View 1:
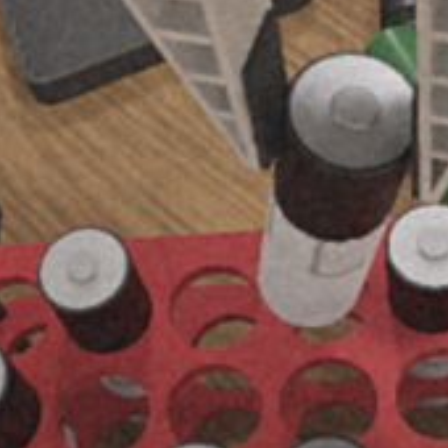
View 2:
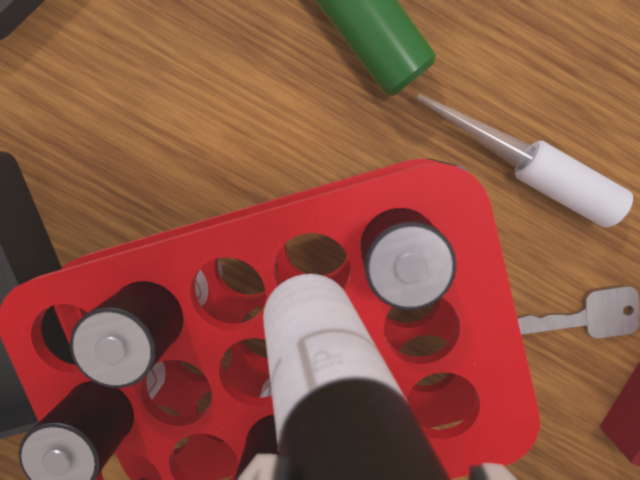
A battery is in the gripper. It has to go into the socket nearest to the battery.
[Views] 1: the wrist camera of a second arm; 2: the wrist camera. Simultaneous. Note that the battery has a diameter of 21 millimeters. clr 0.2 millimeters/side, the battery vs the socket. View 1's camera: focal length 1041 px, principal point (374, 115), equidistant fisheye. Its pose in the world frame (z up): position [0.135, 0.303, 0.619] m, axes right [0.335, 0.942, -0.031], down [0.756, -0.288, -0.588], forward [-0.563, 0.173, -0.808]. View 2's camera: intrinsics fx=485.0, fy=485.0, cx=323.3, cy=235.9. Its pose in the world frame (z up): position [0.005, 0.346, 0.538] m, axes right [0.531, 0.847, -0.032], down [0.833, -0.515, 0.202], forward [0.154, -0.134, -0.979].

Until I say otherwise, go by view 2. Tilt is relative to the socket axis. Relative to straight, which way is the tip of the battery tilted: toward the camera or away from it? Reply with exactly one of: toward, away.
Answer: toward
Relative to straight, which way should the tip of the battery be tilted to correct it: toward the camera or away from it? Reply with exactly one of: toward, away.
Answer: away
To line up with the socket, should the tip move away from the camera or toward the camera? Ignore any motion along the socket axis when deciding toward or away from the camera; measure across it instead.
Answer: toward
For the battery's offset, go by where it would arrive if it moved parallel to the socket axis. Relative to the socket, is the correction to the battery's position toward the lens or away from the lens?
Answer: Toward the lens
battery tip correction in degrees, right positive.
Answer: 12.0
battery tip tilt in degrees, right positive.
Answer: -12.0
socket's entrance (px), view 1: (323, 299)
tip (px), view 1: (309, 279)
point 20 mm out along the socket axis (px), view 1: (315, 257)
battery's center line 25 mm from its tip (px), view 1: (322, 231)
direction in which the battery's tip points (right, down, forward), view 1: [-0.15, 0.49, 0.86]
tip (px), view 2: (307, 315)
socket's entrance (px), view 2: (312, 270)
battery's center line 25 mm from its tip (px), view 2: (325, 369)
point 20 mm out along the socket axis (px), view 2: (307, 293)
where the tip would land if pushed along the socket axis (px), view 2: (312, 289)
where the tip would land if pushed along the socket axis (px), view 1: (317, 320)
